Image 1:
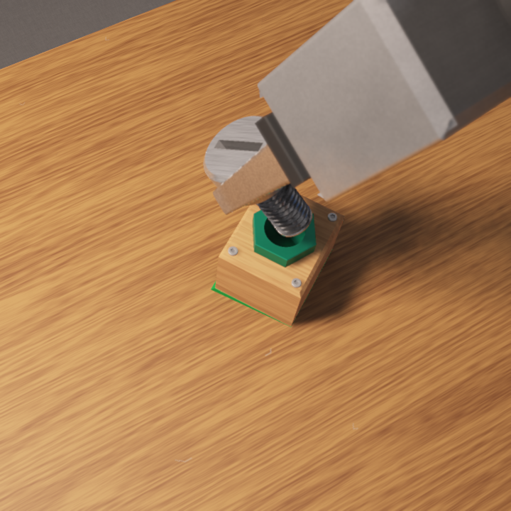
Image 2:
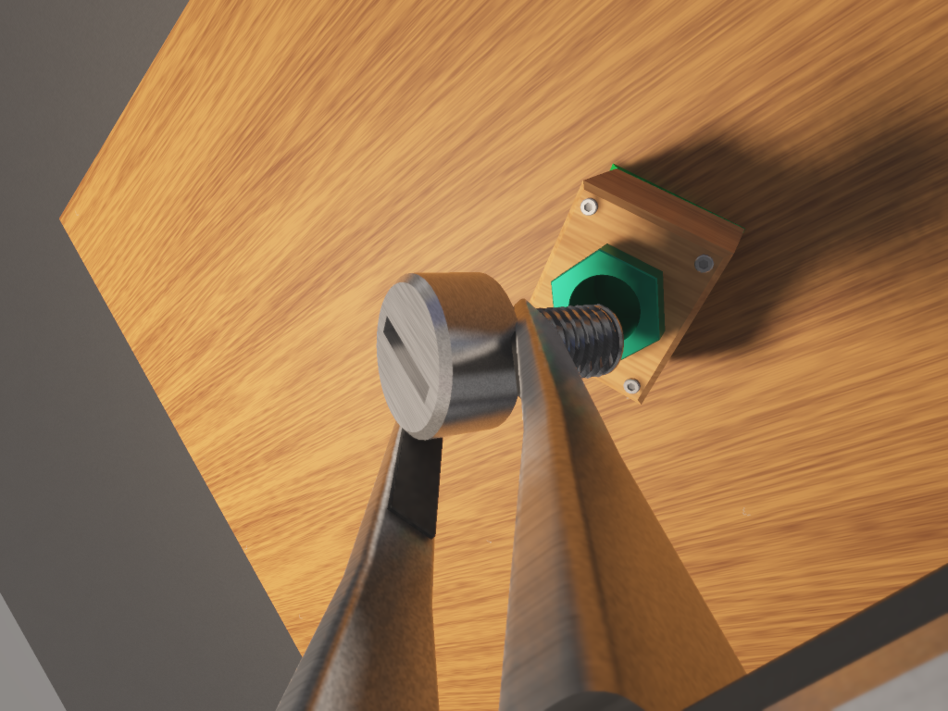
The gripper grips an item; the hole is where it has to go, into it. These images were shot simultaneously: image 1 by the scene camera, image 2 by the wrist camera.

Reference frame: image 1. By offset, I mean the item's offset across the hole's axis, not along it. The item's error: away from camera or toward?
Toward the camera.
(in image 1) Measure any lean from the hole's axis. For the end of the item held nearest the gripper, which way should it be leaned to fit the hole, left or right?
right
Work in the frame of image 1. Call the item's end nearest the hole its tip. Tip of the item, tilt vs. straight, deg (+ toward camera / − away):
2.6°
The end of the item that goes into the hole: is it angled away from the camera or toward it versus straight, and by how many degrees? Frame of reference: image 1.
Toward the camera, 2.6°
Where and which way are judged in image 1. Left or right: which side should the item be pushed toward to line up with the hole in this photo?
left
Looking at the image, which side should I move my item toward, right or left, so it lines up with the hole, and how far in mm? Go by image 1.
Left, 4.0 mm
